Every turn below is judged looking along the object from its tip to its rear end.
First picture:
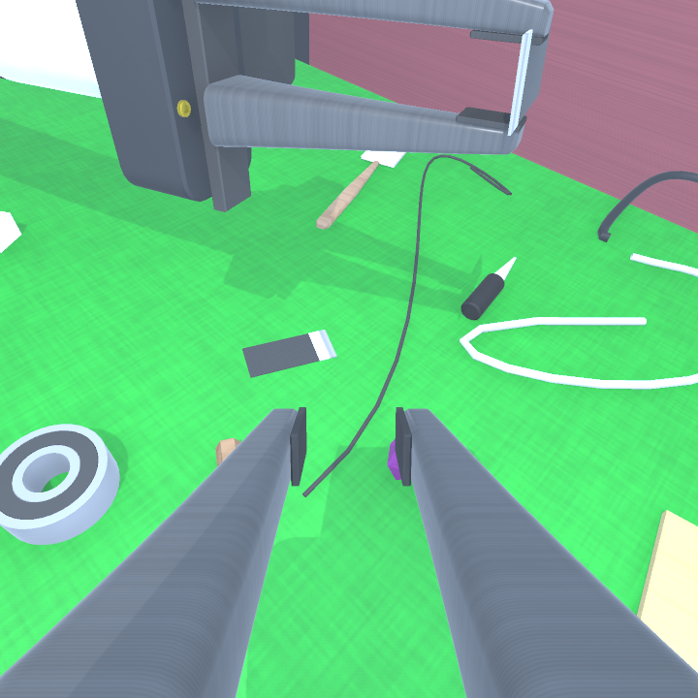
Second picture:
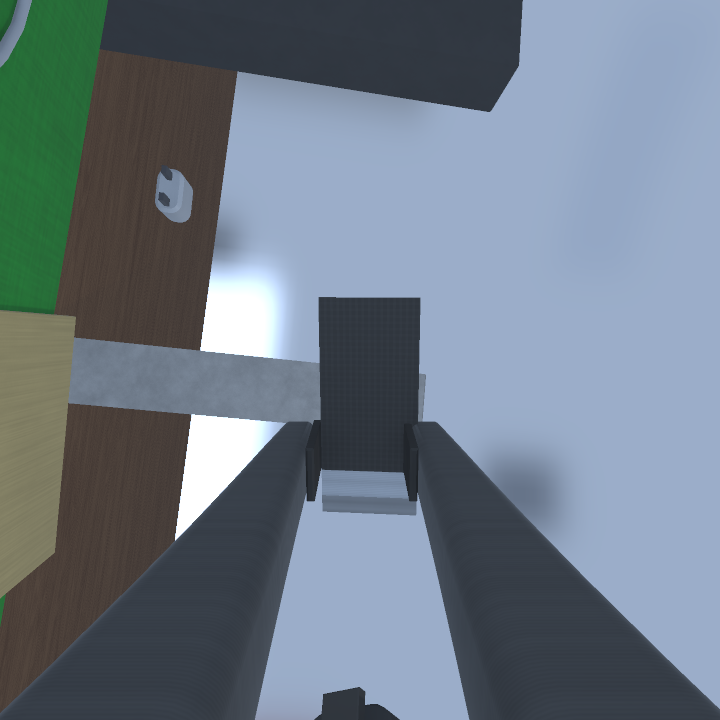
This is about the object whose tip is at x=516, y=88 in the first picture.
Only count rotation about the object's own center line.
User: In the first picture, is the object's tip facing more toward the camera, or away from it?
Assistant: toward
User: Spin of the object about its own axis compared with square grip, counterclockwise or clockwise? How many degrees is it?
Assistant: 5° counterclockwise
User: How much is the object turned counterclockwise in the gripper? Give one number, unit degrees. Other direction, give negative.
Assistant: 5
